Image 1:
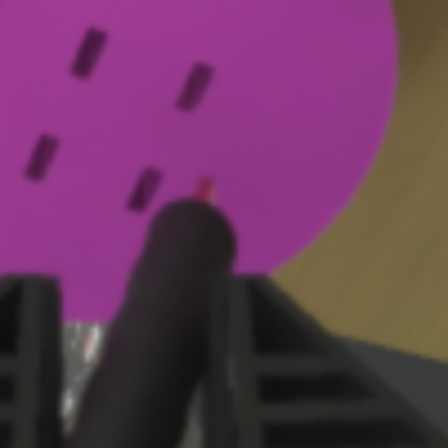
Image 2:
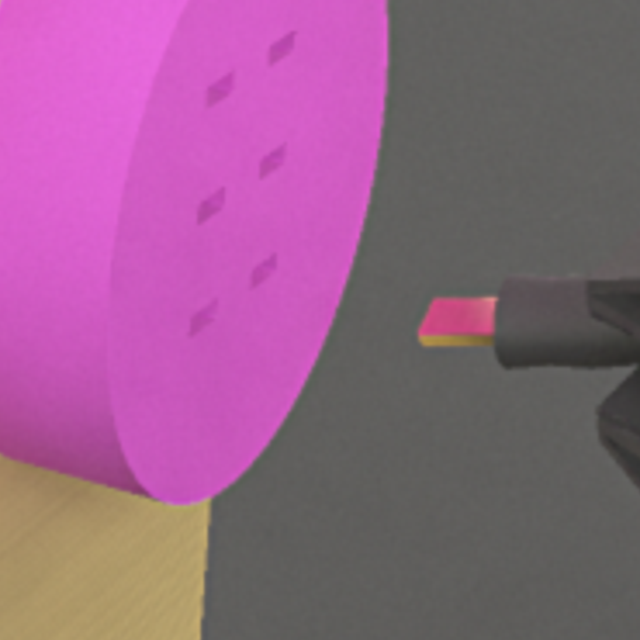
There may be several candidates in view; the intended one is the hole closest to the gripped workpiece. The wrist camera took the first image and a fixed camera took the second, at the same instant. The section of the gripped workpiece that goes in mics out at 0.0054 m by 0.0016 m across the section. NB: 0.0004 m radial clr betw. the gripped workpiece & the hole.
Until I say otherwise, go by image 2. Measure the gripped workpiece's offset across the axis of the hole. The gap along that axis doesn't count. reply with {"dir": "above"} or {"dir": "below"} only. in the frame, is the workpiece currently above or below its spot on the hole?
{"dir": "below"}

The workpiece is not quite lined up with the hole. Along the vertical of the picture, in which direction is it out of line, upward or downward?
Downward

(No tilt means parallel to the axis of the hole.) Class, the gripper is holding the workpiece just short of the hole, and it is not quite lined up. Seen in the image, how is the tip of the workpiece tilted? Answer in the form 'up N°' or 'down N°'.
down 13°

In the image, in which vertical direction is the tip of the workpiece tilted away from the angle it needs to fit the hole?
Down

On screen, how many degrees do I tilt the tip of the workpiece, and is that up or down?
13°, up

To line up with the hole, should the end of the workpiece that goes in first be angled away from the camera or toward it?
toward

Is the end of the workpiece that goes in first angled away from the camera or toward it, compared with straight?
away

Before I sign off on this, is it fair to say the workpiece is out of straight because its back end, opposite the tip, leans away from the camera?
No

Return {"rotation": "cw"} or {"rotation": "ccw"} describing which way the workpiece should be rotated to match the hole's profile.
{"rotation": "cw"}

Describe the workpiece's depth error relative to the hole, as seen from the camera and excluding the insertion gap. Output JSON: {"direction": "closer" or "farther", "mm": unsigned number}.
{"direction": "closer", "mm": 1.1}

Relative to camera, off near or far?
Near

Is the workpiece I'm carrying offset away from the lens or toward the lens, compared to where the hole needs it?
It's offset toward the lens.
